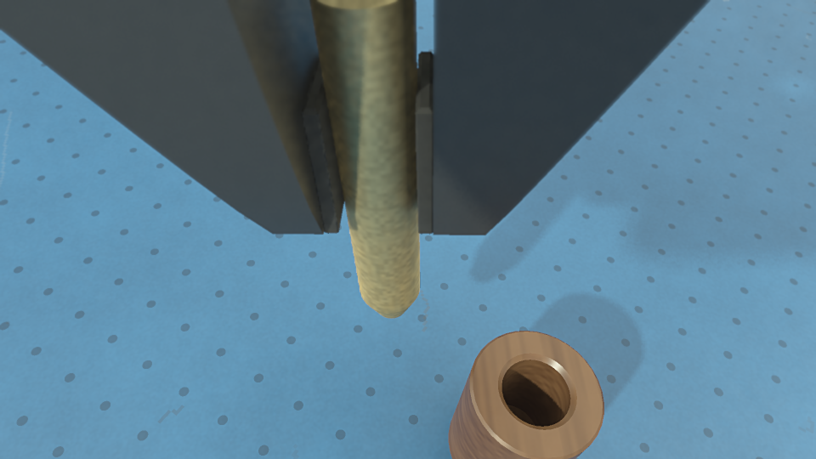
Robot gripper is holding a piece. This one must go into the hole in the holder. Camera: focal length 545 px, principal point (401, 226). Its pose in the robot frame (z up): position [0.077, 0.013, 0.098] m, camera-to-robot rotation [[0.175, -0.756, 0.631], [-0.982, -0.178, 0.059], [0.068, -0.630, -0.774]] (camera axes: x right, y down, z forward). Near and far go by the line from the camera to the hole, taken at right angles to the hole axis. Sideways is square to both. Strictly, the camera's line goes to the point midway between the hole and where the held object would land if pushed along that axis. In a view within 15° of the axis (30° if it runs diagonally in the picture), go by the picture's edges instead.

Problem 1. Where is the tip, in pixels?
(391, 304)
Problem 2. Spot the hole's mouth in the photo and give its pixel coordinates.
(537, 389)
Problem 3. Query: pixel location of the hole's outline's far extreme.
(543, 360)
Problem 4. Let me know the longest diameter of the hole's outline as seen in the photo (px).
74 px
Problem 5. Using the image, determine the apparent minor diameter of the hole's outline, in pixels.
61 px
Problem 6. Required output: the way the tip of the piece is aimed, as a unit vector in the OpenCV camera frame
[0.03, 0.63, 0.78]
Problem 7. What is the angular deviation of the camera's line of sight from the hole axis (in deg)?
28 deg
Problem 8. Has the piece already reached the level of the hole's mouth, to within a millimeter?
yes
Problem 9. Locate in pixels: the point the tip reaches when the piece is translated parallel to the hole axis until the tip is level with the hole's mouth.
(391, 306)
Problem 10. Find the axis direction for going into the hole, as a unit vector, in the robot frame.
[0.00, 0.00, -1.00]
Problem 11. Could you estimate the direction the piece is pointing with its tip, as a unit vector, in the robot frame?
[0.02, -0.10, -0.99]
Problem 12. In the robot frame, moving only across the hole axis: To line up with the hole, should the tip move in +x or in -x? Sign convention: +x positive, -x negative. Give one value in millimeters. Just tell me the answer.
-9
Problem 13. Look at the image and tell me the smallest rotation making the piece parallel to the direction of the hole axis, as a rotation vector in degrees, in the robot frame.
[6, 1, 0]
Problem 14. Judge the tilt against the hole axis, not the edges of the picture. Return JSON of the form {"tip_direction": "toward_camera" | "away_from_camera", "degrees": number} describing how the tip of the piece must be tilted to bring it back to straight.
{"tip_direction": "toward_camera", "degrees": 2}
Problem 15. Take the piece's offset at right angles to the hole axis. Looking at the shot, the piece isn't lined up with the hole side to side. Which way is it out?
Left
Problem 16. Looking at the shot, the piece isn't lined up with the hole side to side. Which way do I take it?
Right
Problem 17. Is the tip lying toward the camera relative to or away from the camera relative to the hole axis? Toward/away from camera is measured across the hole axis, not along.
away
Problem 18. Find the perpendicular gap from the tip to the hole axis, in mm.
25 mm
